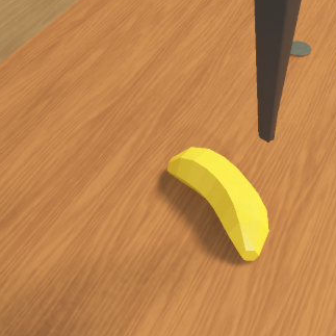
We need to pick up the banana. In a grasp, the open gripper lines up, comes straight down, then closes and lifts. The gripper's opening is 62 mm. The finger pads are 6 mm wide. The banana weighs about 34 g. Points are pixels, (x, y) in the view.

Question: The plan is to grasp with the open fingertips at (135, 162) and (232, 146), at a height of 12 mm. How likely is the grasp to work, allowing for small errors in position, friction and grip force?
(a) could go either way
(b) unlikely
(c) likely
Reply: a
